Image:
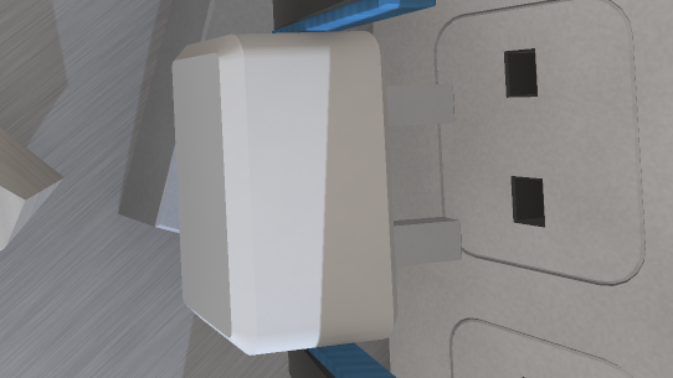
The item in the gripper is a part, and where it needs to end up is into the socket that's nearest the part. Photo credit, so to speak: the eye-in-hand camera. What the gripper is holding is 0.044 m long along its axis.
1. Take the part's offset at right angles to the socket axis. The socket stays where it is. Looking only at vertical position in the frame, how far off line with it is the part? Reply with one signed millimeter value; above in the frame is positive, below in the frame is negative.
-4.6 mm

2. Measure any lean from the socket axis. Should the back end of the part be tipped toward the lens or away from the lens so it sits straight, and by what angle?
Toward the lens, 7°

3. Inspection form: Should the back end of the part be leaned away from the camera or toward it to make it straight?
The back end should be leaned 7° toward the camera.

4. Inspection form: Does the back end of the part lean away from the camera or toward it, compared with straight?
The back end leans 7° away from the camera.
